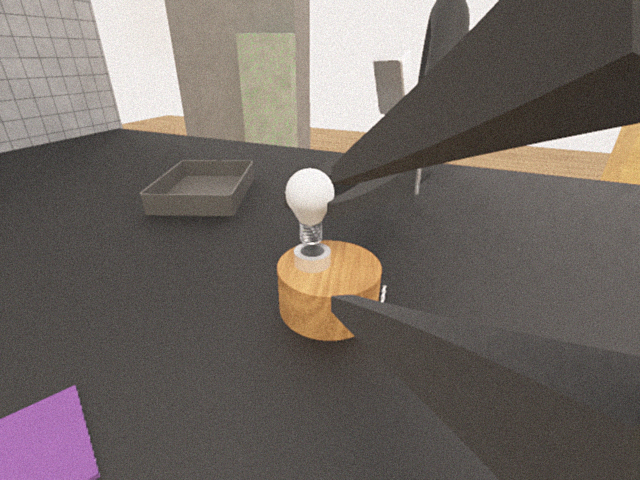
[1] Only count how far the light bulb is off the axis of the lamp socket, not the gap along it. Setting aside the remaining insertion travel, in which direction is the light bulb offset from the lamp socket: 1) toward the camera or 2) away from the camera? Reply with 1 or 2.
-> 2

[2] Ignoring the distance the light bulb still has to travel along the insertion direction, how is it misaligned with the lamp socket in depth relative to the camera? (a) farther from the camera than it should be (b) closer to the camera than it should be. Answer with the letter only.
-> a

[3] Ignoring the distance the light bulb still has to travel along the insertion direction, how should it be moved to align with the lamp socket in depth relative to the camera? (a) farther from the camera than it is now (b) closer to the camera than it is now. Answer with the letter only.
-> b
